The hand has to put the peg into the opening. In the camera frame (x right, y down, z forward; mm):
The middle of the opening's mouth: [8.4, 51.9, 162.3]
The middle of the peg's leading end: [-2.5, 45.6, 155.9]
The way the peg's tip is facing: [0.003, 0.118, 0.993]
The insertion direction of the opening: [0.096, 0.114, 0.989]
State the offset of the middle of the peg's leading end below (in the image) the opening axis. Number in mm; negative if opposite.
-6
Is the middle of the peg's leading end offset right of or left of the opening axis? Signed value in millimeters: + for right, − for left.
-10
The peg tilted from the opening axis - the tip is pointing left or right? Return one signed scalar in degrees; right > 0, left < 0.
-5
